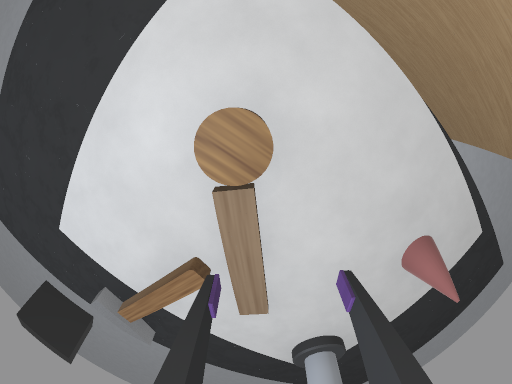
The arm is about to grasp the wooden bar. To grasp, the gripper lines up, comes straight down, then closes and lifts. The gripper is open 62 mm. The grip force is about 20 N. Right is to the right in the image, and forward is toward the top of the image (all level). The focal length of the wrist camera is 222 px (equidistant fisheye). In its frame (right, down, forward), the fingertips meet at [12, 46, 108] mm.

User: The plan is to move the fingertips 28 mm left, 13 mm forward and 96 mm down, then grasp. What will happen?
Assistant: It's held firmly, and lifts cleanly.

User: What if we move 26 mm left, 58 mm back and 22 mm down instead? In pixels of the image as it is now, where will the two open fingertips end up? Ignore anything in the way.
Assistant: [198, 312] and [279, 314]

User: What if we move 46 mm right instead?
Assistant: [307, 280] and [405, 268]
